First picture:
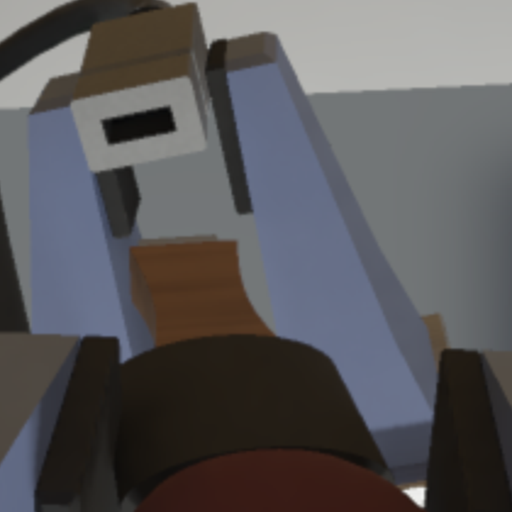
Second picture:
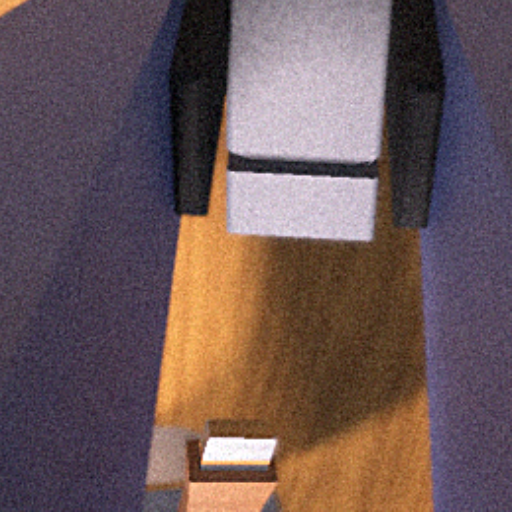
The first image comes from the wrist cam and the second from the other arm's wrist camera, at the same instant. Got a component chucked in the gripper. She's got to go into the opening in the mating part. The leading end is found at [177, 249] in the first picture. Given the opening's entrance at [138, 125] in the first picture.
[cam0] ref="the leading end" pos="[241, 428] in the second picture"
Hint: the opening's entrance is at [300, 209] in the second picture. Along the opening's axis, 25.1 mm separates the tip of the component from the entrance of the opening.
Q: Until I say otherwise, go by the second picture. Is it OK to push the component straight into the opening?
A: No. Swing the component's back end 11° right and 7° toward the camera, pivoting on its leading end. Twist it 12° counterclockwise, as seen from its back end. Move the component 4.8 mm right and 1.1 mm away from the camera. Then slide it straight in.

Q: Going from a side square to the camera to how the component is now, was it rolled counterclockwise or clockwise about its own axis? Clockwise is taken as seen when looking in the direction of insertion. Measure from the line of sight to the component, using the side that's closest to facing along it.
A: Clockwise

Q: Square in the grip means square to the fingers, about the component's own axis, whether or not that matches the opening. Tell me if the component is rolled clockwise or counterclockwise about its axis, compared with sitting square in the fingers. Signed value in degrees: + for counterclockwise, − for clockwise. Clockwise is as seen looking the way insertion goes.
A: +2
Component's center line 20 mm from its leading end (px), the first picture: [208, 345]
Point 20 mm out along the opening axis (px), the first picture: [123, 218]
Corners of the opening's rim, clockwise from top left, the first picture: [100, 119], [170, 105], [177, 131], [107, 145]
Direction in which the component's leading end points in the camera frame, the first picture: [-0.12, -0.46, 0.88]
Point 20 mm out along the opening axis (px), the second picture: [293, 382]
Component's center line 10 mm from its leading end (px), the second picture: [223, 489]
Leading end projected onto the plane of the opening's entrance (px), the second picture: [244, 214]
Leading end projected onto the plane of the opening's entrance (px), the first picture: [188, 128]
